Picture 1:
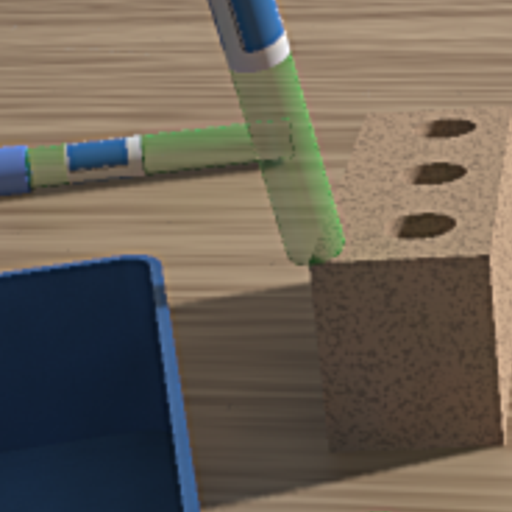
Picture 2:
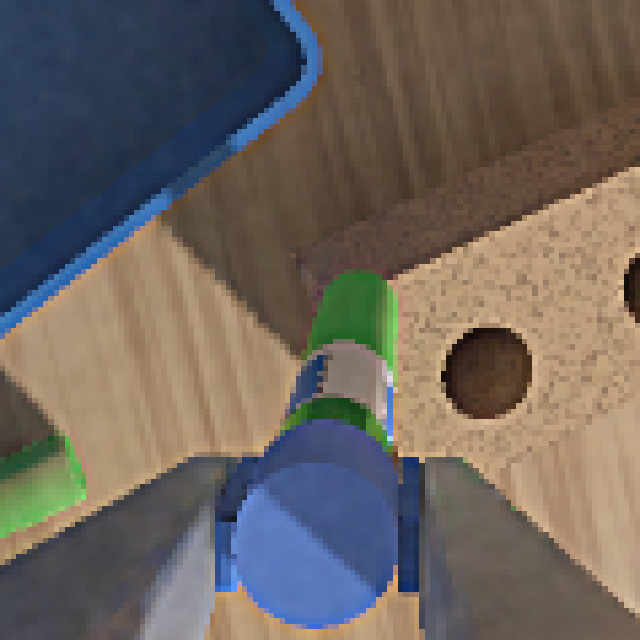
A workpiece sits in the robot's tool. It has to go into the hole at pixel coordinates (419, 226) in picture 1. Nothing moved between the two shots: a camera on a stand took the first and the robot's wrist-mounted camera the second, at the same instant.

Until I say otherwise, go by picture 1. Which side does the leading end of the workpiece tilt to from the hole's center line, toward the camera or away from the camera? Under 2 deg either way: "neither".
away
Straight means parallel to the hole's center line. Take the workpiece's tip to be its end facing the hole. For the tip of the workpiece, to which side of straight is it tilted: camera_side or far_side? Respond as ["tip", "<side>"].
["tip", "far_side"]
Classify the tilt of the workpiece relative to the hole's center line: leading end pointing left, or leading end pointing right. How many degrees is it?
9 deg right
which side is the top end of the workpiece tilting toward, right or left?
left
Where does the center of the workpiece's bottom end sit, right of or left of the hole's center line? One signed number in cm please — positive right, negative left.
-2.3
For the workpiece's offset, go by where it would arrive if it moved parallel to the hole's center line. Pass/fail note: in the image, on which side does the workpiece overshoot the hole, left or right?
Left
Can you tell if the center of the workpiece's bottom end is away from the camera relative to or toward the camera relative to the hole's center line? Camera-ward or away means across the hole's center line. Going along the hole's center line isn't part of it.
toward
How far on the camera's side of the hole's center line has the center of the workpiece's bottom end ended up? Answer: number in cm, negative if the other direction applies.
+1.3
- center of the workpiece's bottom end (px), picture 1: (316, 250)
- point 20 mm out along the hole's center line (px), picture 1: (412, 139)
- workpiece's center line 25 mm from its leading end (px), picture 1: (287, 152)
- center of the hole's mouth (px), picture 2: (488, 372)
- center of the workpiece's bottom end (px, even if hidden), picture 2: (359, 307)
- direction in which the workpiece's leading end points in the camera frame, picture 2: [0.01, -0.01, 1.00]
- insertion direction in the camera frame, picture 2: [-0.26, -0.03, 0.97]
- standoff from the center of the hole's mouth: 0.2 cm
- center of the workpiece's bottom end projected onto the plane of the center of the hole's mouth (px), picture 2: (357, 305)
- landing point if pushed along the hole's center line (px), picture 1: (317, 257)
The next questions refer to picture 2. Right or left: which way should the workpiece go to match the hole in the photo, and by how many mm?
Right, 23 mm
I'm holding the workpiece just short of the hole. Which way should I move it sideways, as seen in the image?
Right.
